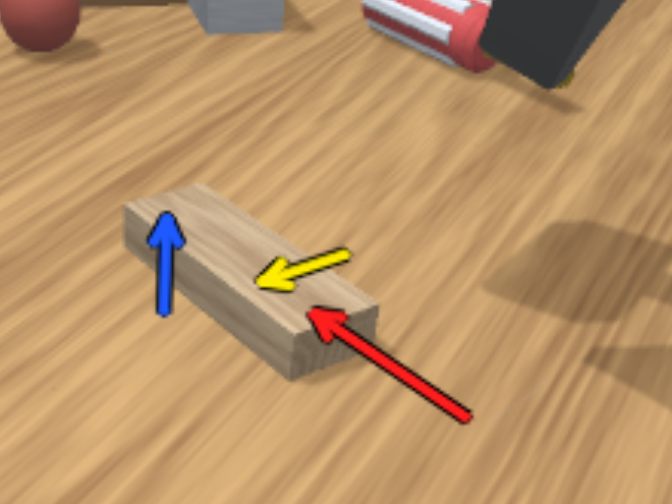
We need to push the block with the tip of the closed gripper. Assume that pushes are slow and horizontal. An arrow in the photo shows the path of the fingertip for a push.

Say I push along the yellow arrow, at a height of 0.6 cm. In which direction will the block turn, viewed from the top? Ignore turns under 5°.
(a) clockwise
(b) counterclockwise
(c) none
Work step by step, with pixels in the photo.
The push goes from (345, 254) to (262, 281).
In the photo, it goes mostly left.
The center of mass is at (241, 272).
The push's line passes below the center of mass.
Pushing left, below the center of mass, turns it clockwise.
Answer: a
